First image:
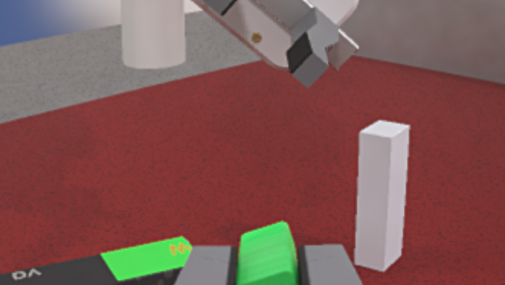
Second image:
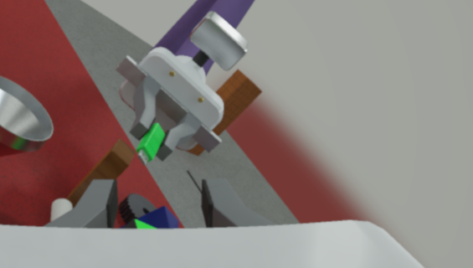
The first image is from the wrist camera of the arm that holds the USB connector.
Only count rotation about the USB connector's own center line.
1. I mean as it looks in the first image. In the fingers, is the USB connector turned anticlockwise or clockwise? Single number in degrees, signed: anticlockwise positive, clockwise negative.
18
